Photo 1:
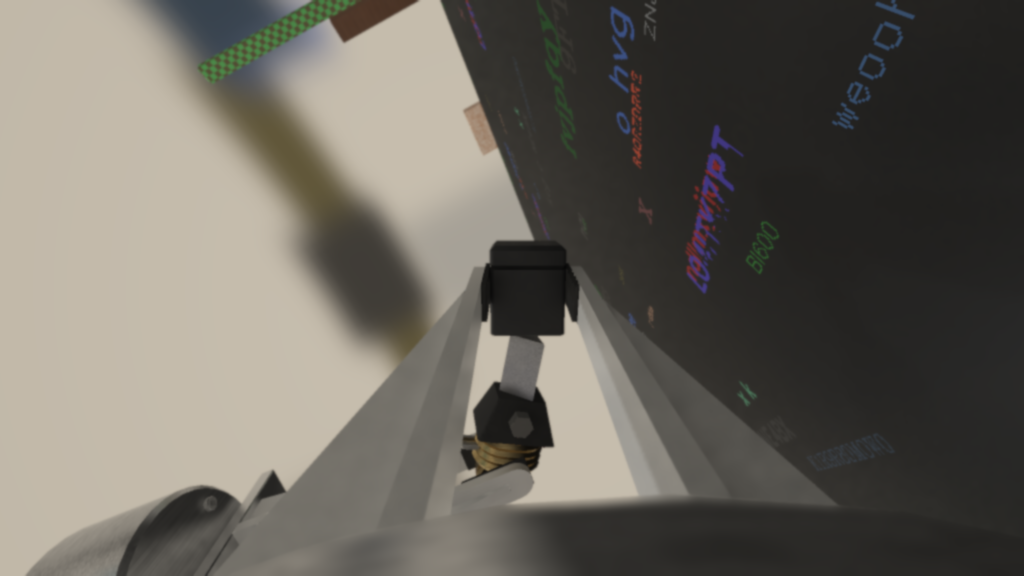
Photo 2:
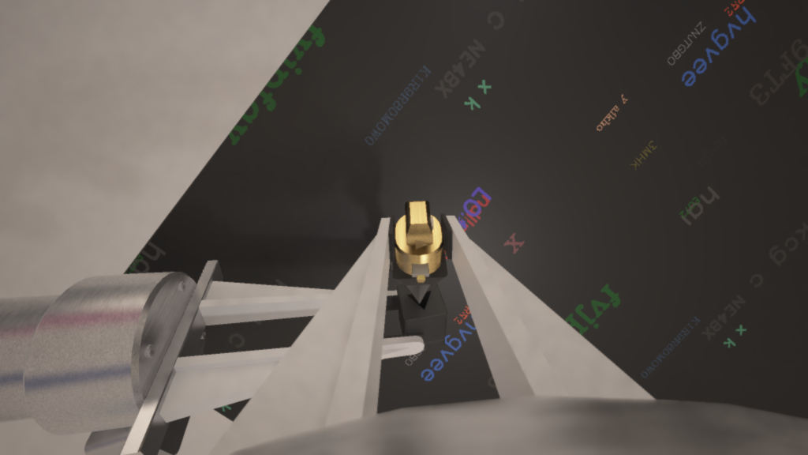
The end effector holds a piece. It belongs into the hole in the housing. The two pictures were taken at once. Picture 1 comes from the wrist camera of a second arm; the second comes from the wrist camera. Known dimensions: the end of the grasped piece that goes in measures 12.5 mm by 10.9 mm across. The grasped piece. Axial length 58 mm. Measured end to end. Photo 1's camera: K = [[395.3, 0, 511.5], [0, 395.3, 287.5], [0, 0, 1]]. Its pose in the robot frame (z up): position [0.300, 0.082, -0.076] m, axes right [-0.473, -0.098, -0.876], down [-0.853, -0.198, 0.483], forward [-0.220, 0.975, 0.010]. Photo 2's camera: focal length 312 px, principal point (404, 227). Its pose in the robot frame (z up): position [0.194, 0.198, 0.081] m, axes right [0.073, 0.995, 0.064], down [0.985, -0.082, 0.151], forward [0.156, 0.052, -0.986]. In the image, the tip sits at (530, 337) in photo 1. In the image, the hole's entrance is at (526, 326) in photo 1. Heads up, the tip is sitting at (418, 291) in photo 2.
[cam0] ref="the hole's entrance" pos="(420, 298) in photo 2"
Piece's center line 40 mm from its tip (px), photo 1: (508, 442)
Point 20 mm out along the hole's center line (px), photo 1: (525, 379)
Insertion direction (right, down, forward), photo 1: [0.00, -0.98, -0.20]
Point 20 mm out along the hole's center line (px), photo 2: (420, 270)
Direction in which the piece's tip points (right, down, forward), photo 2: [0.04, 0.66, 0.75]
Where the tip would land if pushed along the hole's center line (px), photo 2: (418, 296)
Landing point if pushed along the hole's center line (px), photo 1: (530, 326)
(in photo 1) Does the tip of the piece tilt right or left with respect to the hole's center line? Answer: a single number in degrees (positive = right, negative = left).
11
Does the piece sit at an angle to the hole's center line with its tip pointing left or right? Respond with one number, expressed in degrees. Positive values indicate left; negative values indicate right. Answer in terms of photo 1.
-11
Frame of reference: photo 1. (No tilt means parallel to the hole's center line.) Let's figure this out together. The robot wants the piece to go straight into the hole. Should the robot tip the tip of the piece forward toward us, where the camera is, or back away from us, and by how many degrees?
Forward toward us, 3 degrees.
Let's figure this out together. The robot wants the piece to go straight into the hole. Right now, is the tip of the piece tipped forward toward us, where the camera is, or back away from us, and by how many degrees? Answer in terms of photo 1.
Back away from us, 3 degrees.
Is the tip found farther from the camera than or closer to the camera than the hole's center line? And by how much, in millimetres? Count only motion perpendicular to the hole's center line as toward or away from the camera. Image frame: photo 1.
Closer, 0.7 mm
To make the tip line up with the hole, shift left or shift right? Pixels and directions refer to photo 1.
Left
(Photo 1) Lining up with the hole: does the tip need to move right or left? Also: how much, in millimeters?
Left, 1.4 mm
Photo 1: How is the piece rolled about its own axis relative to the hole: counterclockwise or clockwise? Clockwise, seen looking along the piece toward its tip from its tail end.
Clockwise
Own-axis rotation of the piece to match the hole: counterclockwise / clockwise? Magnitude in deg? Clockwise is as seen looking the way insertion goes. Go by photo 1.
Counterclockwise, 10°
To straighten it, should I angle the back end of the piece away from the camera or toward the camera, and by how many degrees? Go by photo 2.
Away from the camera, 11 degrees
